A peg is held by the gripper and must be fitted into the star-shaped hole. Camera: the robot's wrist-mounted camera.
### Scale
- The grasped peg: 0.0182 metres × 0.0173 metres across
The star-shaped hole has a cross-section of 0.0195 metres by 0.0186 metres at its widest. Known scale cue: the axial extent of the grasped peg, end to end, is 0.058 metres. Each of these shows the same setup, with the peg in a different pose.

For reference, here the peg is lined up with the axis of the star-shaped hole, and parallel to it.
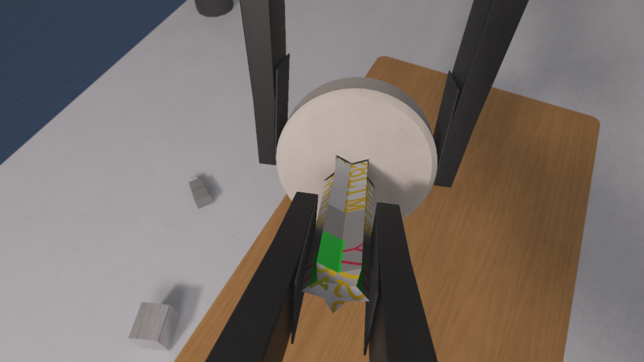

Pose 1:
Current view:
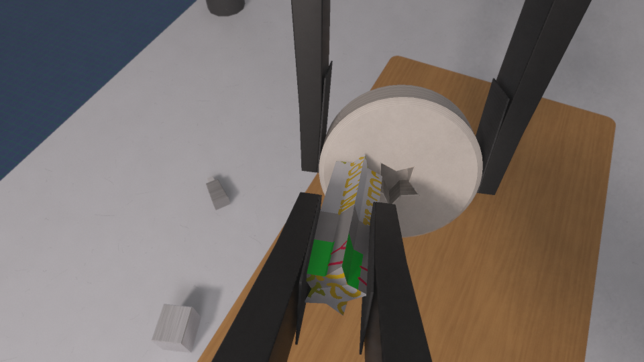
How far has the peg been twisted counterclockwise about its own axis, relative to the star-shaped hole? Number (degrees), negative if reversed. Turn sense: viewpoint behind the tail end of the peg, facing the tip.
25
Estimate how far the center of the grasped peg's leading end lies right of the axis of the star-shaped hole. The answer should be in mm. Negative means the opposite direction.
-14
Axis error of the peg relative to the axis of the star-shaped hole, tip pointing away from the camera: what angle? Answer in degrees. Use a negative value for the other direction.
-2
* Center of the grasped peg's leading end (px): (356, 174)

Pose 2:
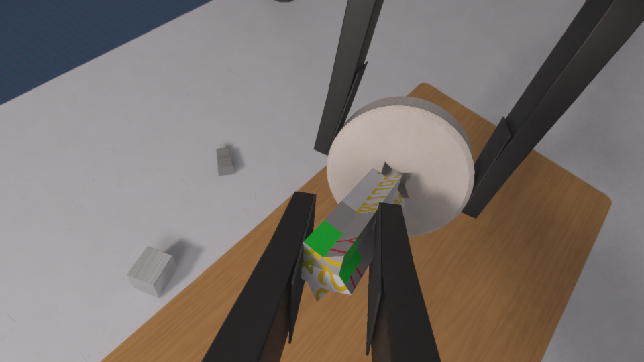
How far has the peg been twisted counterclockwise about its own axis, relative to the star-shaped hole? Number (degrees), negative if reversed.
14
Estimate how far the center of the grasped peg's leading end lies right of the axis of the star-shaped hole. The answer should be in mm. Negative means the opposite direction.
-2
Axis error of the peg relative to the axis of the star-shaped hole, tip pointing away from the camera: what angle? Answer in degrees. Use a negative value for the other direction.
2
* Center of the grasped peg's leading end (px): (383, 189)

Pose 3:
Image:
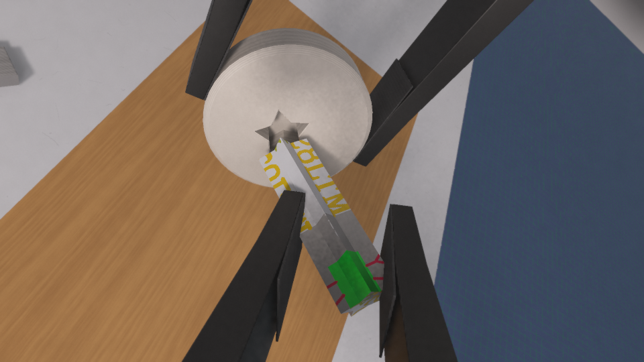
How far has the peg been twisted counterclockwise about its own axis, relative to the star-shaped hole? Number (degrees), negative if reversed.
3
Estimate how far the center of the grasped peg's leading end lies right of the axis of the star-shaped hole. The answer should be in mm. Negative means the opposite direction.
0
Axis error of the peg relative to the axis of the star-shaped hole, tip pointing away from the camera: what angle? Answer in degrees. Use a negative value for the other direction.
-16
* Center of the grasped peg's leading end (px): (283, 153)

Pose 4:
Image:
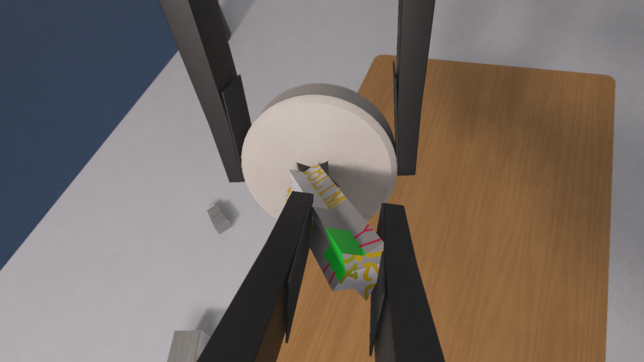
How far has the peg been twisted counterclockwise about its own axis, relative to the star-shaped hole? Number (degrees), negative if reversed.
-2
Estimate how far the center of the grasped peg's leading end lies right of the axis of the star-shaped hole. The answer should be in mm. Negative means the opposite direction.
-3
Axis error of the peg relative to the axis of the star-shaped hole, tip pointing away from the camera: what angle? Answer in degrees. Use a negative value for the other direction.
13
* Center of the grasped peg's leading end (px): (305, 184)

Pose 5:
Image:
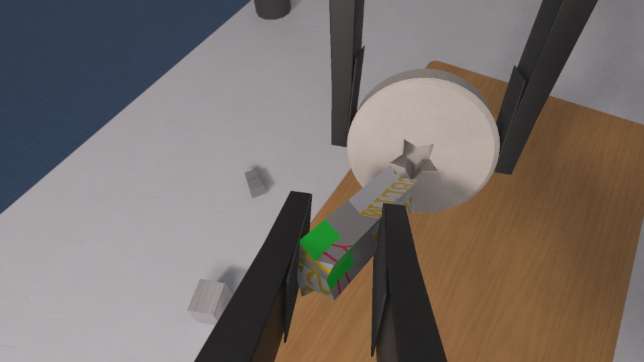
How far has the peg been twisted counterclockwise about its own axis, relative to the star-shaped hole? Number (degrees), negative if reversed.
-10
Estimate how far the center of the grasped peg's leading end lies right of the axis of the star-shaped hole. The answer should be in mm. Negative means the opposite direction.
-6
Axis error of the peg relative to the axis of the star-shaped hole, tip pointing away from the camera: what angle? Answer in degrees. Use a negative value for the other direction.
3
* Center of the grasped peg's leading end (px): (396, 189)

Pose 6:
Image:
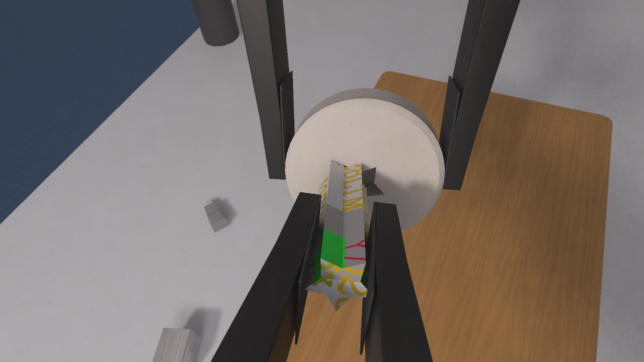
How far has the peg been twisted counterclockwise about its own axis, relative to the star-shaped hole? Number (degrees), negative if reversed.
-4
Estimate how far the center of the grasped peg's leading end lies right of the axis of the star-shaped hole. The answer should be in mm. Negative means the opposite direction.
-6
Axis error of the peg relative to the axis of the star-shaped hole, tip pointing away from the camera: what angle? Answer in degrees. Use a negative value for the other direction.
0
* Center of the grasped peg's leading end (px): (343, 179)

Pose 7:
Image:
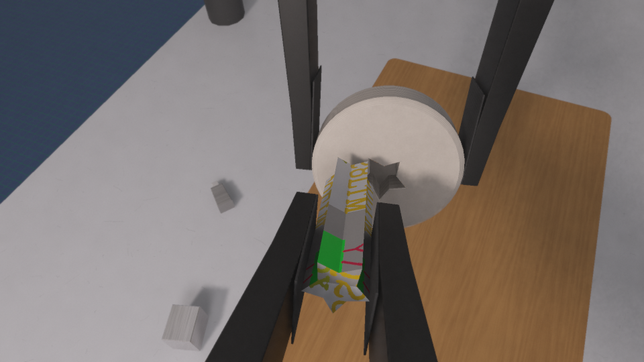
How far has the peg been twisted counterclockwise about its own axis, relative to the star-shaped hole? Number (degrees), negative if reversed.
-2
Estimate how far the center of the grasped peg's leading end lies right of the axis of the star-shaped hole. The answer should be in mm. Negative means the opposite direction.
-12
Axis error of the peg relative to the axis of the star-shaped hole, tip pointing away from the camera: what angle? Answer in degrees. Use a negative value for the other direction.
0
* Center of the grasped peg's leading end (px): (350, 177)
